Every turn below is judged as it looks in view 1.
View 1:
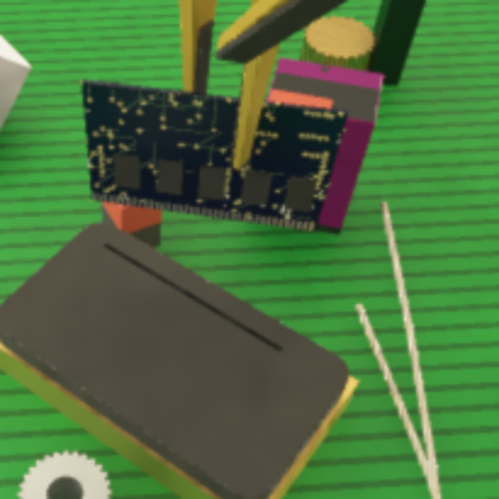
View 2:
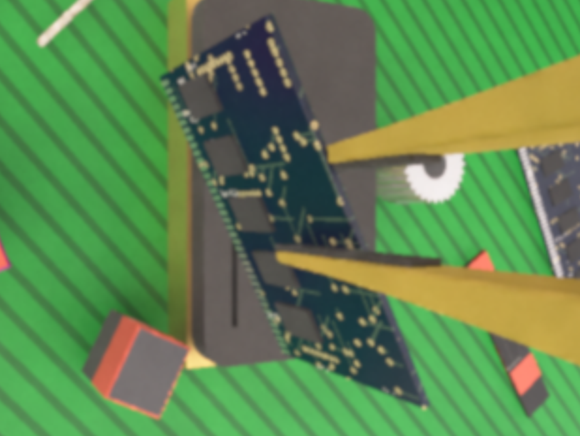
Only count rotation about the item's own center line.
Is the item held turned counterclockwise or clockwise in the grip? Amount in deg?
26.6 degrees counterclockwise

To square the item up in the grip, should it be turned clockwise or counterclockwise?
Clockwise
